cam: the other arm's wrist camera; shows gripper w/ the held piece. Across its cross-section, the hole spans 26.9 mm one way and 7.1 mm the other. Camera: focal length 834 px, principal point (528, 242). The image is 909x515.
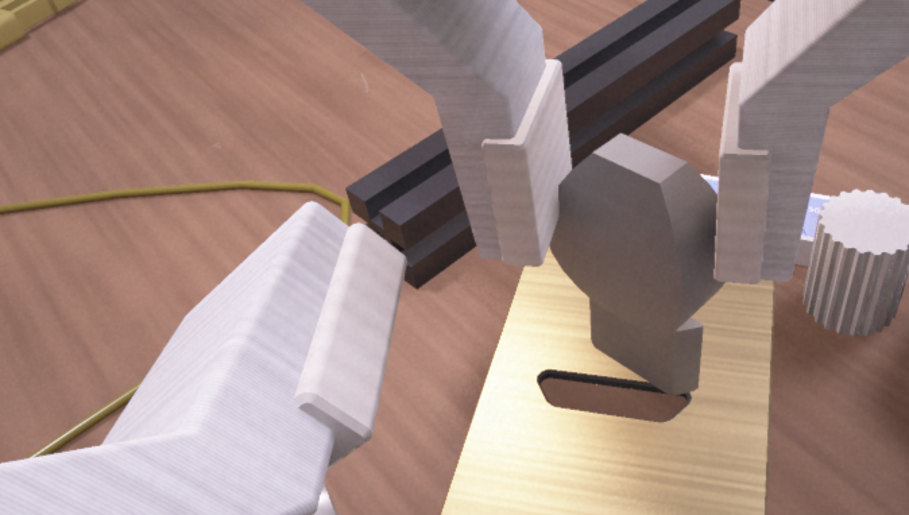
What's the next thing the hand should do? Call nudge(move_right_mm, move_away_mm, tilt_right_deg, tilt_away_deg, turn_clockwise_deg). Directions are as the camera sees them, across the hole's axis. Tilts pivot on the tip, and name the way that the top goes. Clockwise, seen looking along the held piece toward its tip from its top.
nudge(-4.8, -5.8, 0, -3, -30)

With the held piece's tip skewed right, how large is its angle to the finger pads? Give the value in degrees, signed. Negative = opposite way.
-2

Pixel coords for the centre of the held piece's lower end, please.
(637, 364)

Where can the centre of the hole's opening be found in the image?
(610, 395)

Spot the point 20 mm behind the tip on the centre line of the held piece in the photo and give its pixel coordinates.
(638, 284)

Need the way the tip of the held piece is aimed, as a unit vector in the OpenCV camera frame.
[0.08, 0.76, 0.65]

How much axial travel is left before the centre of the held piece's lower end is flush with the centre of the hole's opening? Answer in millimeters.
1.7 mm

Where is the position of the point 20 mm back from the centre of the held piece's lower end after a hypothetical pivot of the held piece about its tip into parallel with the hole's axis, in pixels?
(637, 288)

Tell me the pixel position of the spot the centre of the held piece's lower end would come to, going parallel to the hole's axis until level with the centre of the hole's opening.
(637, 369)
